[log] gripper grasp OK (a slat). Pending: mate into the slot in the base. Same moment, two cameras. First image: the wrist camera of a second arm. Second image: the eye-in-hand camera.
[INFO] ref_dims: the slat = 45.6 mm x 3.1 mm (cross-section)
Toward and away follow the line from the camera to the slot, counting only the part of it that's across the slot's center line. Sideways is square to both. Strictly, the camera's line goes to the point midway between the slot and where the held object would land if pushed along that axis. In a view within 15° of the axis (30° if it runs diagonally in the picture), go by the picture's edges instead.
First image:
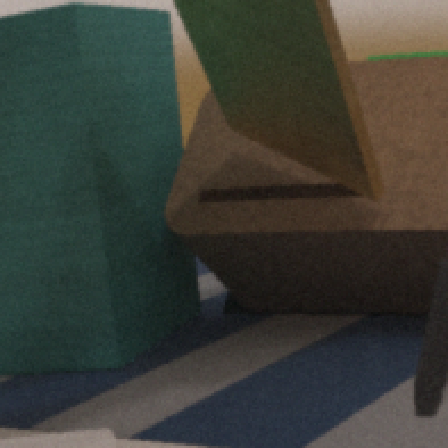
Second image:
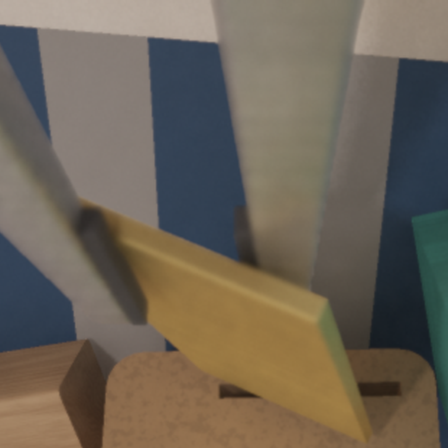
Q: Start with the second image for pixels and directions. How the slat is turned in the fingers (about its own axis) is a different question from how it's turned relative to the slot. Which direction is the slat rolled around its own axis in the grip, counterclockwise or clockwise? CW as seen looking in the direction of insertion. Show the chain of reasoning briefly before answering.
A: Across its tip, its midline runs from (282, 406) to (288, 395)
Square in the fingers, that would run from (285, 407) to (285, 394)
So it's rolled about 26° clockwise
=> Clockwise
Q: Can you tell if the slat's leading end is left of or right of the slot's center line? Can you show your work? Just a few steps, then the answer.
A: Tip at (285, 400), slot at (310, 390)
Gap along the axis ≈ 5.9 mm
Pushed straight in, it lands at (286, 408)
Its miss has a component of 25.4 px left
Scale that way ≈ 3.95 px/mm
Offset = 25.4 / 3.95 = 6.4 mm
=> Left
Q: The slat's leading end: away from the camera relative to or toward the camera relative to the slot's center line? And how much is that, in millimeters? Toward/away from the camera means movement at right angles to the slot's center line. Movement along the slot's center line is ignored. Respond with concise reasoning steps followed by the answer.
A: The second image: tip at (285, 400), slot at (310, 390)
The first image: tip at (304, 159), slot at (285, 191)
Let g be the gap along the axis, d the offset away from the second image's camera, and s the offset to the right in the second image
s ≈ -6.4 mm
In the second image it looks -2.5 mm out along the axis: 0.33 g + 0.94 d + 0.05 s = -2.5
In the first image it looks 3.6 mm out along the axis: 0.68 g - 0.57 d + 0.45 s = 3.6
Solving: g = 5.9 mm, d = -4.4 mm
=> Toward, 4.4 mm
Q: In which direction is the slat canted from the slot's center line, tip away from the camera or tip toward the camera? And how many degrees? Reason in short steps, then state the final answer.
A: Tip at (285, 400)
50 mm back along its center line: (236, 339)
If it were straight, that would be at (273, 312)
The difference has a component of 23.3 px toward the camera
At about 5.1 px/mm, that's 23.3 / 5.1 = 4.6 mm
Its back end leans asin(4.6 / 50) = 5° that way, so its tip points away from the camera
=> Away, 5°
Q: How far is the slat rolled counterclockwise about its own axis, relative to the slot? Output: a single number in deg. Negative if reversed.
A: -27
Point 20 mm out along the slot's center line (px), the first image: (248, 141)
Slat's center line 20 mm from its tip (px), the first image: (281, 98)
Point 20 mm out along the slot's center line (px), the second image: (309, 360)
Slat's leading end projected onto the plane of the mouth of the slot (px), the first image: (313, 173)
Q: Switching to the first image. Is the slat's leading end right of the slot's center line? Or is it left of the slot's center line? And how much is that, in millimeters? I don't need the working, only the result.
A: Right, 7.8 mm
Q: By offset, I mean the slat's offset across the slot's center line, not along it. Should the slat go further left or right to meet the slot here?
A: left
